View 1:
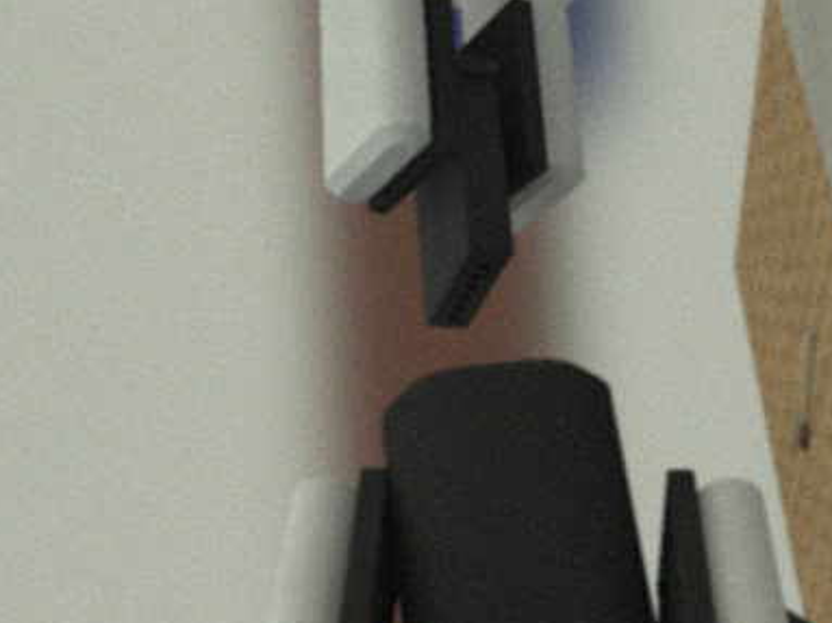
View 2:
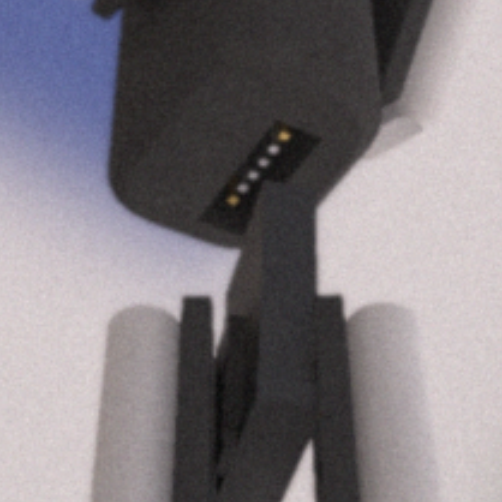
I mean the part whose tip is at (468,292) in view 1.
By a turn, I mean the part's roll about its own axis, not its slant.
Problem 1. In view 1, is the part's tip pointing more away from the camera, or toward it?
Toward
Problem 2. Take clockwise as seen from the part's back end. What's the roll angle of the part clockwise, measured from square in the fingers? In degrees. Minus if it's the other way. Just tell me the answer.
14
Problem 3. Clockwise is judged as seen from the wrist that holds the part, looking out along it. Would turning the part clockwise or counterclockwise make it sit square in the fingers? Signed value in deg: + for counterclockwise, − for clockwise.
14
